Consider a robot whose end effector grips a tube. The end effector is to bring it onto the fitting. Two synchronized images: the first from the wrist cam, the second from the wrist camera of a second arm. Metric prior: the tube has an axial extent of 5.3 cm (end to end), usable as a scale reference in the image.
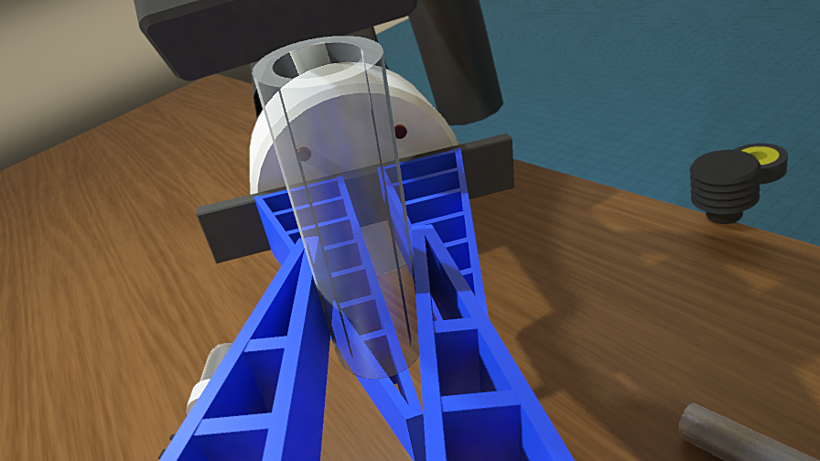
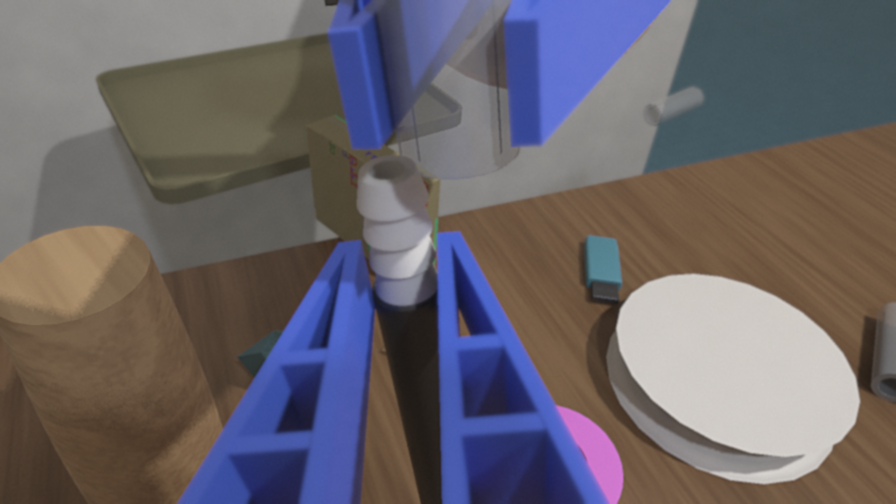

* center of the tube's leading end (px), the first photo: [380, 342]
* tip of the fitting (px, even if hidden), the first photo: [447, 361]
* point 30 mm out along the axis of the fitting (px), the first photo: [427, 223]
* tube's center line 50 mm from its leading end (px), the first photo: [323, 85]
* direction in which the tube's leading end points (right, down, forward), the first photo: [0.11, 0.78, 0.61]
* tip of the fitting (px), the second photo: [387, 170]
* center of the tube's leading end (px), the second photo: [460, 153]
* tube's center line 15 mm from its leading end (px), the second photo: [449, 41]
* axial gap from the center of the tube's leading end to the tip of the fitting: 0.4 cm
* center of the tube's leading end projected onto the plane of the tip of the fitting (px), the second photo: [462, 180]
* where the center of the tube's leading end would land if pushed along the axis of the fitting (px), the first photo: [384, 360]
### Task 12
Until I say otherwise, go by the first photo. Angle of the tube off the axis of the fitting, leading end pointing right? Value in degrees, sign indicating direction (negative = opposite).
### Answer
-1
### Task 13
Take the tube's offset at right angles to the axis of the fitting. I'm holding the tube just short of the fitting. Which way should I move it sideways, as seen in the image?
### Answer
Right.
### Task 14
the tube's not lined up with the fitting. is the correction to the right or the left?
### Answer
to the right
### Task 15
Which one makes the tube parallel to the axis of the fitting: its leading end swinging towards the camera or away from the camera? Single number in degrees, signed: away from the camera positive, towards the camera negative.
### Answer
-5
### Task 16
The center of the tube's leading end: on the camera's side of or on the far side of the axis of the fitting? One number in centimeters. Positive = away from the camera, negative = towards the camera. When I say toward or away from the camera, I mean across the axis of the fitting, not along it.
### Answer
0.4
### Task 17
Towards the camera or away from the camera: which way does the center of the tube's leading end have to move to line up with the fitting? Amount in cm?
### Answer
towards, 0.4 cm
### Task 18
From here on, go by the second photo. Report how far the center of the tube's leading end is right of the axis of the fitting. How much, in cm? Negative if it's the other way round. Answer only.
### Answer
1.1
